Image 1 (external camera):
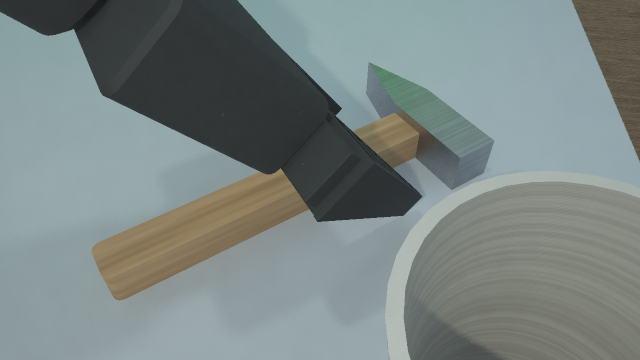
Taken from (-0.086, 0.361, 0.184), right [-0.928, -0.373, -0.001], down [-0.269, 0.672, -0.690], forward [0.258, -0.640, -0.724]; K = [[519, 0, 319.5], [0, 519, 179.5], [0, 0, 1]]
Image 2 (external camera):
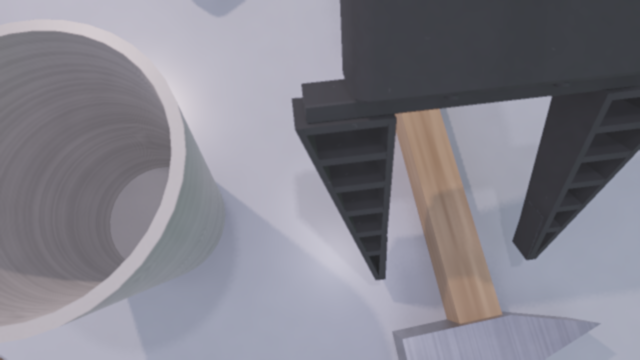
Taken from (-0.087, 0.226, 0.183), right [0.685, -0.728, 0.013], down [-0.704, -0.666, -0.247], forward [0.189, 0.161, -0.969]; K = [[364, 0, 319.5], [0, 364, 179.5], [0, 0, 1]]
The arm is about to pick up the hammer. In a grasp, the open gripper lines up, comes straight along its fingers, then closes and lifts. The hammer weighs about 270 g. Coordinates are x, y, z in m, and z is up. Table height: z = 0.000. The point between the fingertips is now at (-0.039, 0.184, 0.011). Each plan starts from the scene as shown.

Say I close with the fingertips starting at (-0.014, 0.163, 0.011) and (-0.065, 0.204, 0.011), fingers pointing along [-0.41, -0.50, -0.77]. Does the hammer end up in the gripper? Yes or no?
Yes

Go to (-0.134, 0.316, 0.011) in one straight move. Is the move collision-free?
No
